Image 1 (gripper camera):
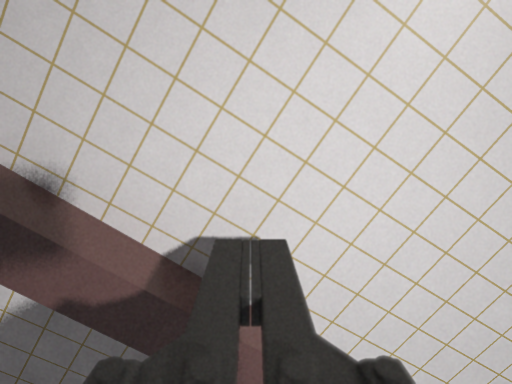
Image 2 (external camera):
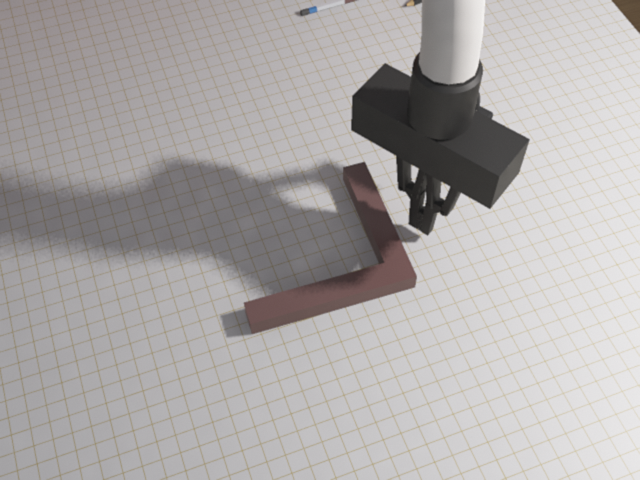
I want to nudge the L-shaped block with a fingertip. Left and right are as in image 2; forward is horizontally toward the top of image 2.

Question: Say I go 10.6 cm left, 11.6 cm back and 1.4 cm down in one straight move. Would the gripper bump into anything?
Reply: Yes
